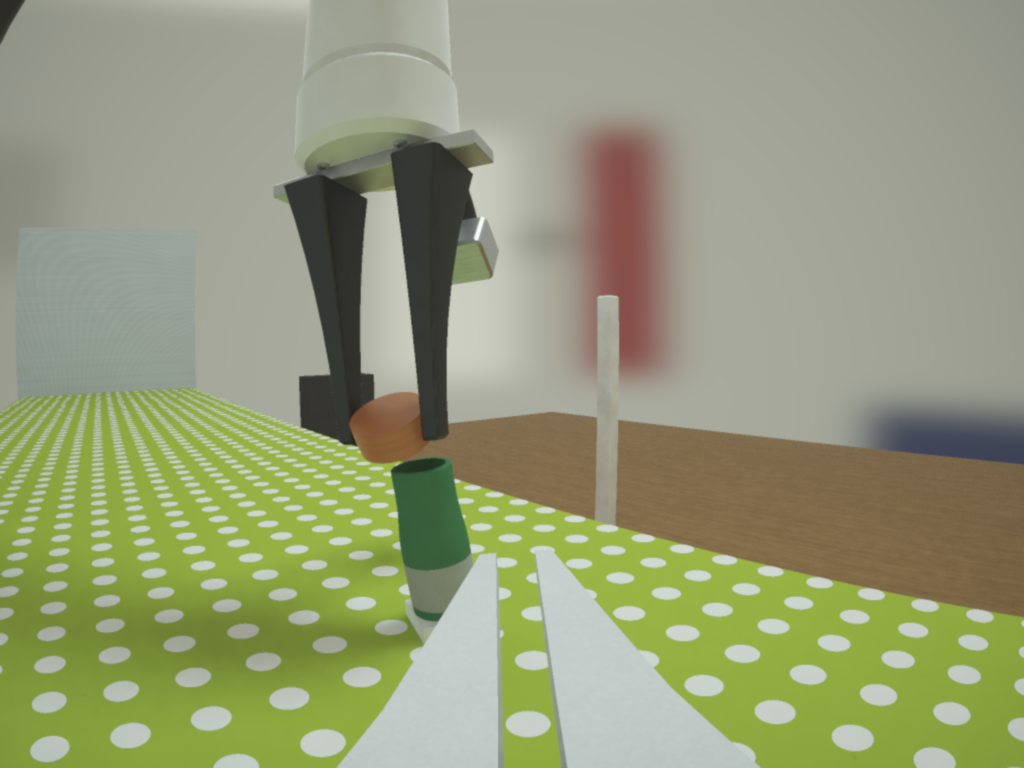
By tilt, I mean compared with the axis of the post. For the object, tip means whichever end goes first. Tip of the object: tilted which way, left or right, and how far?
10° to the right
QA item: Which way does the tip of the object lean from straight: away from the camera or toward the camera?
The tip leans 20° away from the camera.
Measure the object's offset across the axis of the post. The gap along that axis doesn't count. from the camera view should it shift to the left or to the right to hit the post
to the right
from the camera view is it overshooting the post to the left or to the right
to the left
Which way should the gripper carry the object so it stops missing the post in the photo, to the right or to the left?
It should carry it to the right.
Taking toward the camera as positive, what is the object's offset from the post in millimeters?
-4 mm
